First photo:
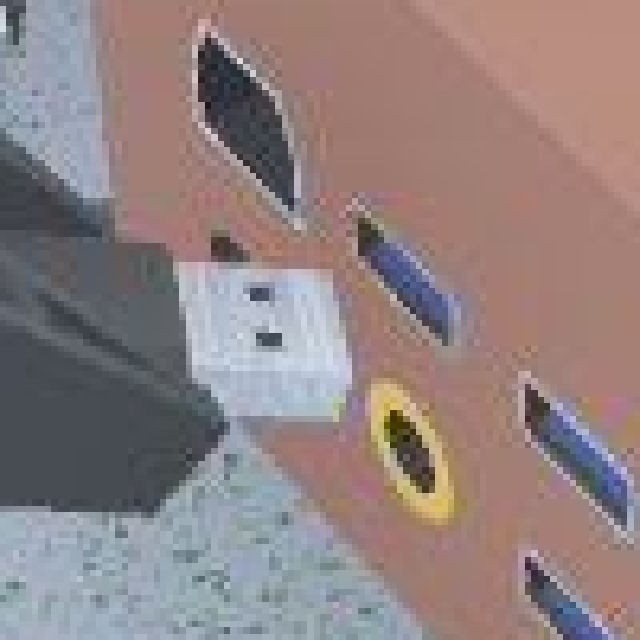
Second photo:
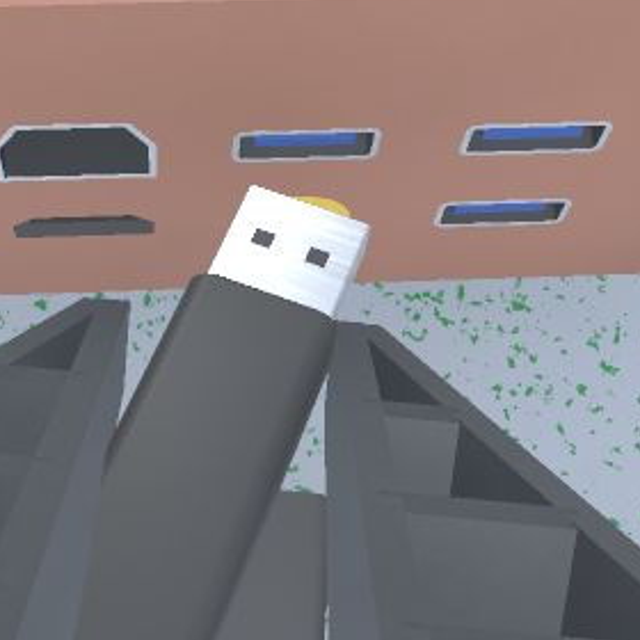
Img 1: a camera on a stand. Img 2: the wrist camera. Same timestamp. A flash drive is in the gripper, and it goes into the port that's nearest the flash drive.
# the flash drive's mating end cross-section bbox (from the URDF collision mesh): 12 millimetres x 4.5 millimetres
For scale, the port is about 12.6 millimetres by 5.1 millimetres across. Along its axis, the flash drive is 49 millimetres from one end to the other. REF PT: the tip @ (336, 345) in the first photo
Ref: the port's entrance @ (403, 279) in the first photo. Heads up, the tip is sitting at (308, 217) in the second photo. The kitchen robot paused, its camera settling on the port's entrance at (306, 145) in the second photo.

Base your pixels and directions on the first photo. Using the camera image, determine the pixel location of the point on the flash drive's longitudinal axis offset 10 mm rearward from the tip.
(200, 337)
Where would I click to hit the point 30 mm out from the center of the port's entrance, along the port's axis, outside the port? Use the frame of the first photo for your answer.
(39, 445)
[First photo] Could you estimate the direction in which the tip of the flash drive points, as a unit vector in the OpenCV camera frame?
[0.95, 0.03, 0.31]
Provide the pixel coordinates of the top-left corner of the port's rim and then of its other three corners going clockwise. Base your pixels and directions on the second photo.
(240, 135), (375, 131), (369, 155), (238, 159)
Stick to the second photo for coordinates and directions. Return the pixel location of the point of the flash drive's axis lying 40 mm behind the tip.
(141, 585)
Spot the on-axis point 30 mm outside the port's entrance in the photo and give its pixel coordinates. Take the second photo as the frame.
(329, 458)
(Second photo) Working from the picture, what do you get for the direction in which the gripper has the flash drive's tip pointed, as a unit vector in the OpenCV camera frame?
[0.36, -0.70, 0.62]
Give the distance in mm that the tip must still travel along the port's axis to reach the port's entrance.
5.9 mm
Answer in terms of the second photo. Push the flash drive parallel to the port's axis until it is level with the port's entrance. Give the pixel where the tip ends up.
(303, 160)
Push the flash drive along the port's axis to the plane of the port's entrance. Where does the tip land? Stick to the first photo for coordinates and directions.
(405, 314)
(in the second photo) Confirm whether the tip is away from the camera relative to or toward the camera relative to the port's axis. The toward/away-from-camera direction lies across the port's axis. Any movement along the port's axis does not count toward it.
Away
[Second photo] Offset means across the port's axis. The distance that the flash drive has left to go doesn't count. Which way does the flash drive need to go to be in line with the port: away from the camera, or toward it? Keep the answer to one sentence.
It needs to go toward the camera.
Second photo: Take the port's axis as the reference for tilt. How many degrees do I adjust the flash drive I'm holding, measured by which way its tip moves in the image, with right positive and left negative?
-22°
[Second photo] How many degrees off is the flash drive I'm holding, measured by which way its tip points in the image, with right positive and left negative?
22°
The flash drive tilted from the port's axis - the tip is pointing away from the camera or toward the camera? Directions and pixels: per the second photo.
Away
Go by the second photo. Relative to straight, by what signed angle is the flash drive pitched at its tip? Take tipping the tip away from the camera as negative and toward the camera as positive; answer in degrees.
-17°
